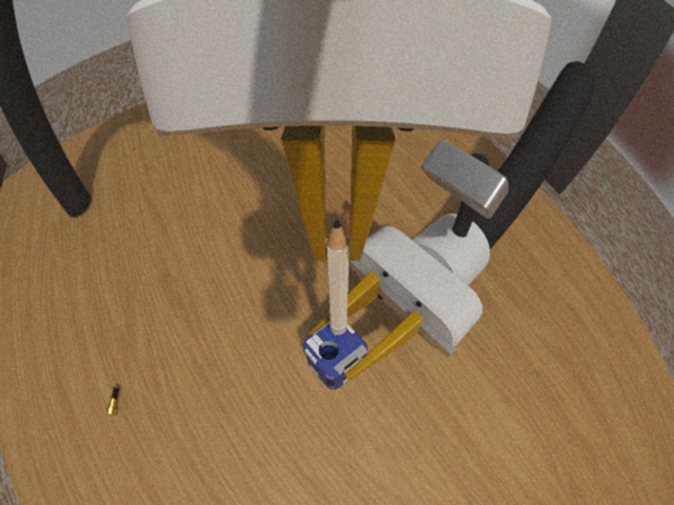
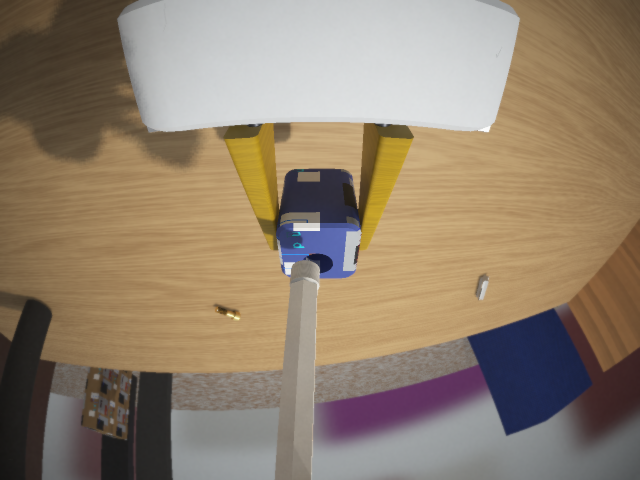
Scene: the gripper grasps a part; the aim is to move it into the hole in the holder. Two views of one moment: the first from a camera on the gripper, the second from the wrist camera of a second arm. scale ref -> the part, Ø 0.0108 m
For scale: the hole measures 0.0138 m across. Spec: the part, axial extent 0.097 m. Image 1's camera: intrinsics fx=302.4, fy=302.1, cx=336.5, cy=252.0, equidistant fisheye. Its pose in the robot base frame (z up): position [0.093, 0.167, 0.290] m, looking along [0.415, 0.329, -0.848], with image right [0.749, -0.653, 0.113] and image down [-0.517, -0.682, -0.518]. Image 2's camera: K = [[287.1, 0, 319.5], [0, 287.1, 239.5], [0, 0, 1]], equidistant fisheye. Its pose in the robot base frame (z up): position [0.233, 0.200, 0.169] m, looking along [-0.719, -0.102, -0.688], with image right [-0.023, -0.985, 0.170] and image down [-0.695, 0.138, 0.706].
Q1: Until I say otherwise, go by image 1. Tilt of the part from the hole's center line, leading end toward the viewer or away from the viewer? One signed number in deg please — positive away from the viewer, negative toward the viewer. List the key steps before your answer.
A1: If it were straight, the part would be seen about 24° from end-on
It's seen about 25° from end-on
Its rear end leans 25 - 24 = 1° away from the viewer, so its leading end points toward the viewer
Final answer: -1
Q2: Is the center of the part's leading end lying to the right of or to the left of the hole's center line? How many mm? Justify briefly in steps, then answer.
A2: Leading end at (338, 328), hole at (328, 350)
Gap along the axis ≈ 11.7 mm
Pushed straight in, it lands at (338, 334)
Its miss has a component of 10.1 px to the right
Scale that way ≈ 1.48 px/mm
Offset = 10.1 / 1.48 = 6.8 mm
Final answer: Right, 6.8 mm
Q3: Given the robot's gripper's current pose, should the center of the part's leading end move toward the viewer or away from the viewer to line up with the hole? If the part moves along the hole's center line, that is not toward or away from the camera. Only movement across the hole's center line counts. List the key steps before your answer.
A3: Image 1: leading end at (338, 328), hole at (328, 350)
Image 2: leading end at (305, 267), hole at (317, 264)
Let g be the gap along the axis, d the offset away from image 1's camera, and s the offset to the right in image 1
s ≈ 6.8 mm
In image 1 it looks 14.1 mm out along the axis: 0.34 g + 0.94 d - 0.05 s = 14.1
In image 2 it looks 1.3 mm out along the axis: 0.77 g - 0.39 d - 0.5 s = 1.3
Solving: g = 11.7 mm, d = 11.1 mm
Final answer: Toward
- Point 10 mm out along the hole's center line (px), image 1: (328, 344)
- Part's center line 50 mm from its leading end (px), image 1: (337, 285)
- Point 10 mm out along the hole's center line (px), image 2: (317, 282)
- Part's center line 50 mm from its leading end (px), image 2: (297, 400)
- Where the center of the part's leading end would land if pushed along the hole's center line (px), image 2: (306, 244)
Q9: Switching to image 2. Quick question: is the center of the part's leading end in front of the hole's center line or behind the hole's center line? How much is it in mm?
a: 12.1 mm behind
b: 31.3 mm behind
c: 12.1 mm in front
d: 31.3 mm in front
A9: c
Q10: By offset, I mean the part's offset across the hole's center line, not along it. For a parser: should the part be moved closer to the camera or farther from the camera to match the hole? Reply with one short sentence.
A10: It should be moved farther from the camera.
